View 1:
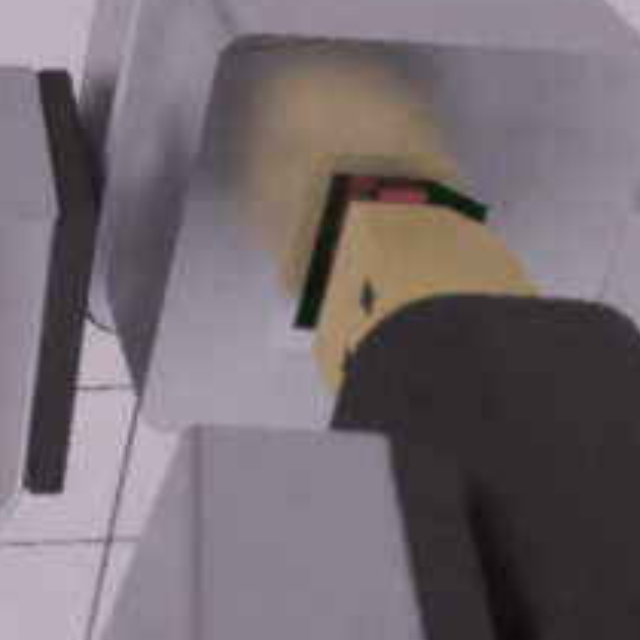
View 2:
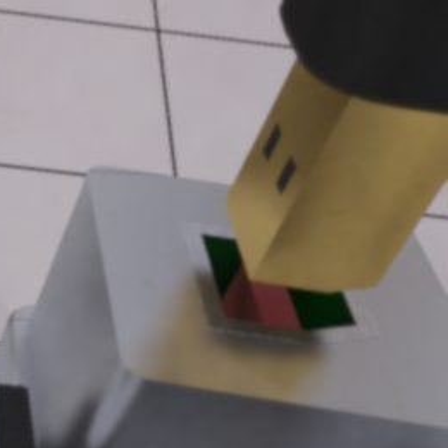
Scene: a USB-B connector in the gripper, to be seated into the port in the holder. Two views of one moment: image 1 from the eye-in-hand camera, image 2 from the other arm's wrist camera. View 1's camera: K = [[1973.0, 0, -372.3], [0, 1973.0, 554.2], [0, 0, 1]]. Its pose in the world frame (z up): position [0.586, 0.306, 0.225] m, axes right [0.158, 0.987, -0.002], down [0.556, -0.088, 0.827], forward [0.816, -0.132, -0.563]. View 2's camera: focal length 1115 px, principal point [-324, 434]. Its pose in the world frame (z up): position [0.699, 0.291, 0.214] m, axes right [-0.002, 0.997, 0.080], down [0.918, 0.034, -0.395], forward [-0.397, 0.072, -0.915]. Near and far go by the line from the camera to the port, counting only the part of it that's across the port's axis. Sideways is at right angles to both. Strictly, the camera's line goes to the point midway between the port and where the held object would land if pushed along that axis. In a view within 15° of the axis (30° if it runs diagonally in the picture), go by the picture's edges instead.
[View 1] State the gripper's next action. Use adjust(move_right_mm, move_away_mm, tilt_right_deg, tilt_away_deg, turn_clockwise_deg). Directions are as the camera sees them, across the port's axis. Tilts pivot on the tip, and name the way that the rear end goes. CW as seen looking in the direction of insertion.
adjust(0.0, 0.0, 0, 0, 0)
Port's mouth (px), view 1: [391, 257]
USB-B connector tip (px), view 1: [405, 279]
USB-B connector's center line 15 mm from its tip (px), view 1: [499, 444]
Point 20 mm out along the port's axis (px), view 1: [516, 478]
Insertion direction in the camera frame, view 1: [0.06, -0.58, 0.82]
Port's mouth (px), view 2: [277, 284]
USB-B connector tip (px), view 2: [297, 252]
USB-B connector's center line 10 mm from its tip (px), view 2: [387, 97]
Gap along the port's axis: 2.4 mm
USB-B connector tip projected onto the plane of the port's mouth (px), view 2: [278, 284]
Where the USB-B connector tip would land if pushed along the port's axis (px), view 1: [392, 257]
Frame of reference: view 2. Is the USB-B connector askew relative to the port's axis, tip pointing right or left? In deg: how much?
0 degrees
